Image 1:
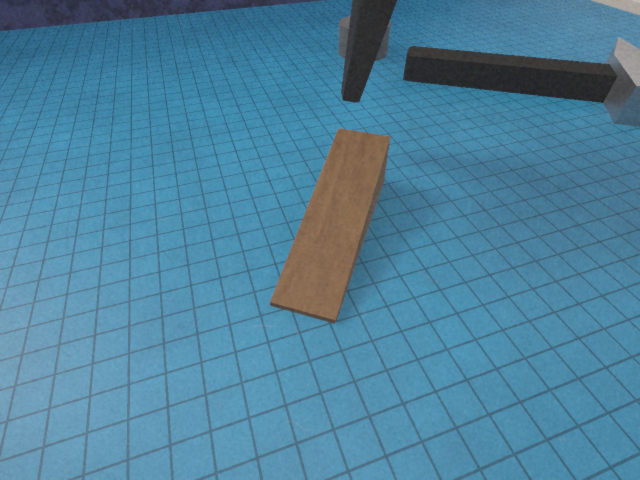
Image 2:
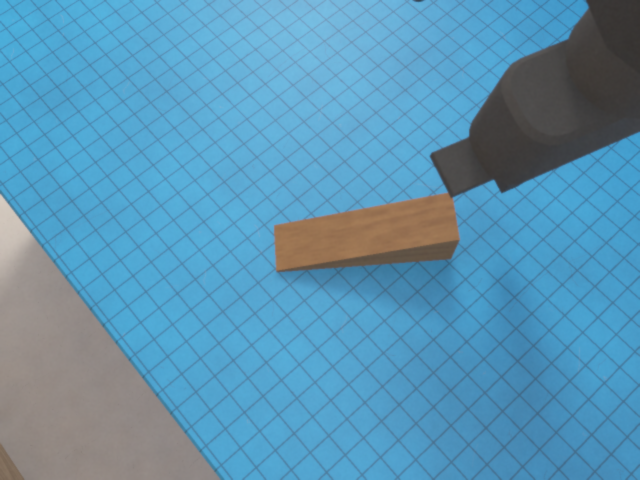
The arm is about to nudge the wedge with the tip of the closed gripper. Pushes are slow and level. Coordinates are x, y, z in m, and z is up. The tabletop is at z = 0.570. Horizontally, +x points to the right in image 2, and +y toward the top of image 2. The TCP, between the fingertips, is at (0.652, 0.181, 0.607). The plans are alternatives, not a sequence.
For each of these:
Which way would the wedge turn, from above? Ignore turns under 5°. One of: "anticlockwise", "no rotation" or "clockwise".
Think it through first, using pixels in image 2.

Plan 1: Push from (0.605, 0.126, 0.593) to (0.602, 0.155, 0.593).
Center of mass: (386, 234)
Path: (428, 276) to (422, 231)
Looking along the push, its line passes 0.021 m right of the center of mass.
Pushing on the right turns it counterclockwise.
Answer: anticlockwise

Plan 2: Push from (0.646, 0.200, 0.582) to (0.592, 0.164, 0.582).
Center of mass: (386, 234)
Path: (483, 173) to (402, 224)
Looking along the push, its line passes 0.001 m left of the center of mass.
The fingertip meets that side 60° from head-on, so it slides along it, and the force ends up left of the center of mass.
That turns it clockwise.
Answer: clockwise
